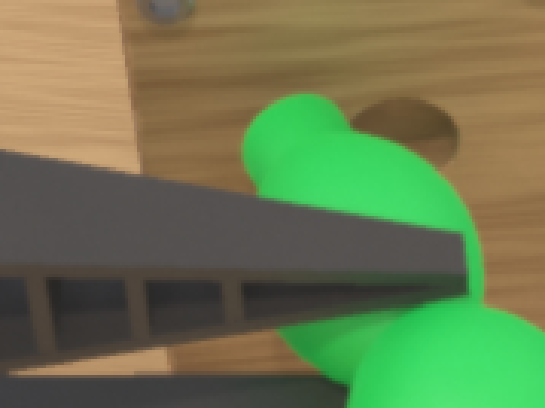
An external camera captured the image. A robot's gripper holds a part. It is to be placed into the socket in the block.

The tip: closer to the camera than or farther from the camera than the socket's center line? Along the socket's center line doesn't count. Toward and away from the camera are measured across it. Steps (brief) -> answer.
Tip at (291, 136), socket at (400, 142)
Gap along the axis ≈ 3.3 mm
Pushed straight in, it lands at (290, 118)
Its miss has a component of 31.7 px closer to the camera
Scale that way ≈ 6.0 px/mm
Offset = 31.7 / 6.0 = 5.3 mm
So: Closer
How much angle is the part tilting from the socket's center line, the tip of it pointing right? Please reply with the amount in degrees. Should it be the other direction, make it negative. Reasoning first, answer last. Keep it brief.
Tip at (291, 136)
30 mm back along its center line: (386, 294)
If it were straight, that would be at (298, 312)
The difference has a component of 89.5 px right
At about 8.78 px/mm, that's 89.5 / 8.78 = 10.2 mm
Its rear end leans asin(10.2 / 30) = 20° that way, so its tip points left
So: -20
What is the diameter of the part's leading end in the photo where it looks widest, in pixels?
105
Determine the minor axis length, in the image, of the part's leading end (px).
73
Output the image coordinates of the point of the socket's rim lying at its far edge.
(402, 185)
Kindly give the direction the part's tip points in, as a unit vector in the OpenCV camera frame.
[-0.45, -0.56, 0.70]
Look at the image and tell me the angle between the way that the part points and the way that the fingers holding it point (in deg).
110
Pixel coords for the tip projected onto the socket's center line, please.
(402, 160)
